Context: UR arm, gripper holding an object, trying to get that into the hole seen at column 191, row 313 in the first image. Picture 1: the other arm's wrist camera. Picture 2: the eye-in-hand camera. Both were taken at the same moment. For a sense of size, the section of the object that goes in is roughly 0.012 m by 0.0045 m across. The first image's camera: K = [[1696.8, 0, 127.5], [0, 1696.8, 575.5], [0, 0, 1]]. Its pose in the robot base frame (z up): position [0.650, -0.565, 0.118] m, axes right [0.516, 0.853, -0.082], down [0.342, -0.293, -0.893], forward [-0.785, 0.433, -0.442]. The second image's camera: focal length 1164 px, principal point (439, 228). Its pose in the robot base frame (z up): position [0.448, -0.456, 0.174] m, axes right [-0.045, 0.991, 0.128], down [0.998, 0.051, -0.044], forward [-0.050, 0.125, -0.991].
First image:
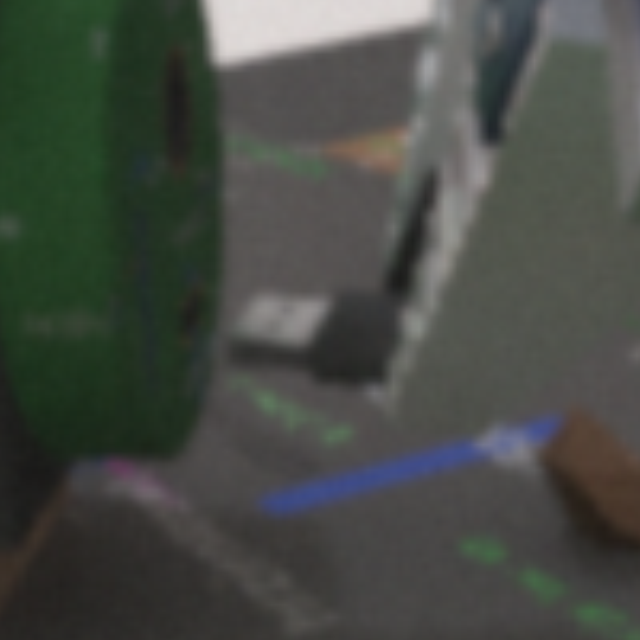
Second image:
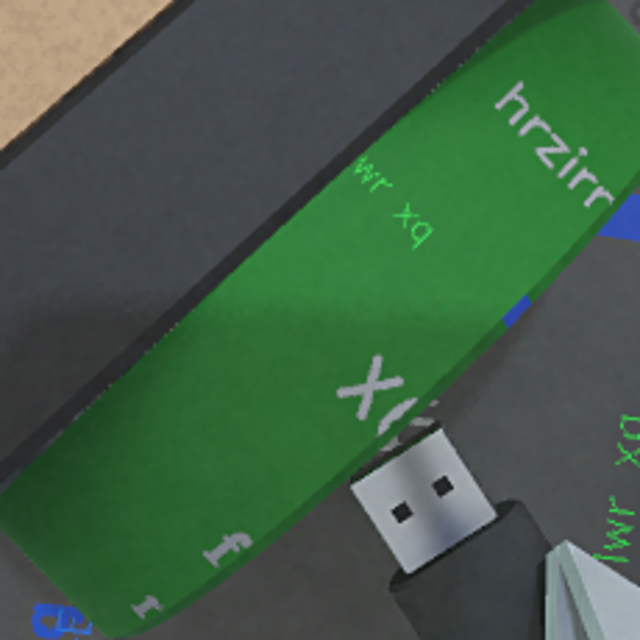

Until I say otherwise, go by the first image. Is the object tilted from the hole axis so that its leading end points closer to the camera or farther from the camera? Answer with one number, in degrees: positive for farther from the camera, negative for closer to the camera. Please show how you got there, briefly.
If it were straight, the object would be seen about 80° from end-on
It's seen about 70° from end-on
Its tail end leans 80 - 70 = 10° closer to the camera, so its leading end points farther from the camera
Answer: 10
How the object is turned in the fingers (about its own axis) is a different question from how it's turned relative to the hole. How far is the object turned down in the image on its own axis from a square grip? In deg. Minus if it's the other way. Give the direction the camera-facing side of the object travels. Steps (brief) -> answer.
Across its leading end, its midline runs from (239, 316) to (243, 346)
Square in the fingers, that would run from (237, 320) to (245, 342)
So it's rolled about 23° up in the image
Answer: -23
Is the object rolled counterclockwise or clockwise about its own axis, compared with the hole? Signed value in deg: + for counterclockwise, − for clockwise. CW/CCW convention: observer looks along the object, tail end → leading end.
8
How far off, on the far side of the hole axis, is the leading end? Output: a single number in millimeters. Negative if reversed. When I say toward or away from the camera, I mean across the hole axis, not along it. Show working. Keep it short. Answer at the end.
The first image: leading end at (241, 331), hole at (191, 313)
The second image: leading end at (394, 451), hole at (416, 311)
Let g be the gap along the axis, d the offset away from the first image's camera, and s the offset downward in the first image
s ≈ 2.6 mm
In the first image it looks 6.7 mm out along the axis: 0.98 g + 0.2 d = 6.7
In the second image it looks -12.3 mm across the axis (right is positive): 0.93 d - 0.37 s = -12.3
Solving: g = 9.3 mm, d = -12.2 mm
Answer: -12.2
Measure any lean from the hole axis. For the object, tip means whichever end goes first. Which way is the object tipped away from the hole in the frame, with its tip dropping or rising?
rising
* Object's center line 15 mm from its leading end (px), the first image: (348, 337)
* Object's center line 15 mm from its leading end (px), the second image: (467, 563)
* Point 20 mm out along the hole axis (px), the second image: (536, 439)
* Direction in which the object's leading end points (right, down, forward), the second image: [-0.54, -0.84, -0.04]
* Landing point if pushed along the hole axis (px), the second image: (336, 389)
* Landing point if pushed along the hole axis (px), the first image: (173, 331)
